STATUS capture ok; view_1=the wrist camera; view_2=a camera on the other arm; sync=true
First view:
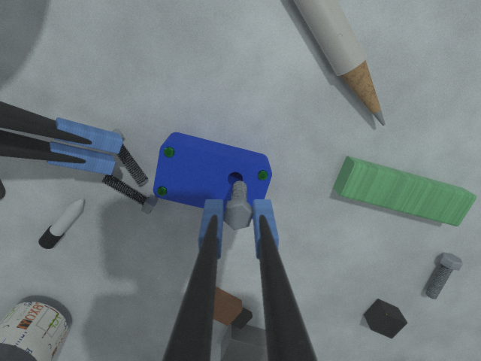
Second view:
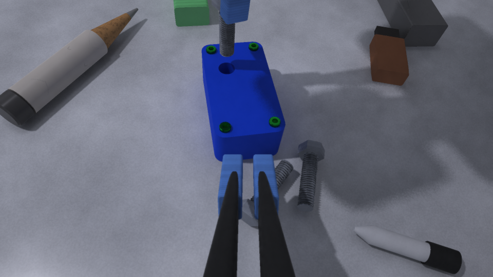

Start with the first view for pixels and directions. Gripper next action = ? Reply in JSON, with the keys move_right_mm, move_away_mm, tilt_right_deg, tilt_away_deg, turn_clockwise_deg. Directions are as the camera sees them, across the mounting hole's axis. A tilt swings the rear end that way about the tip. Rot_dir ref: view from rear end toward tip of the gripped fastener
{"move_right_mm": -2.6, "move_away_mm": -1.0, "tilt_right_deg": 2, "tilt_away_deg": 2, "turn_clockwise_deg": 0}

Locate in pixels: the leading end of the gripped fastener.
(239, 187)

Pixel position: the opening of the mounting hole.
(235, 179)

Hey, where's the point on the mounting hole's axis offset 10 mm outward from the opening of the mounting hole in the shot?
(235, 186)

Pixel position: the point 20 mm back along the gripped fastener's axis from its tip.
(238, 202)

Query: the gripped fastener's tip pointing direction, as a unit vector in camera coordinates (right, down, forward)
[0.03, -0.36, 0.93]

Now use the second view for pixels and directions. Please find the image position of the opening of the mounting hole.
(226, 68)

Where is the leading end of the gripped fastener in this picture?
(226, 52)

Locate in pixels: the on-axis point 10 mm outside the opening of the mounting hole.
(227, 54)

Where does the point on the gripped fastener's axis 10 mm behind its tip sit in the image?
(227, 37)

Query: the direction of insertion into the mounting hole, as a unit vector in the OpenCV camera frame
[-0.07, 0.55, 0.83]

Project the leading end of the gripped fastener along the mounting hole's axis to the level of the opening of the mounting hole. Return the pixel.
(226, 64)

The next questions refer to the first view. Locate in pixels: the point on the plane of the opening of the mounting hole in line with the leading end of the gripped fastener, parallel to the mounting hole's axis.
(239, 180)
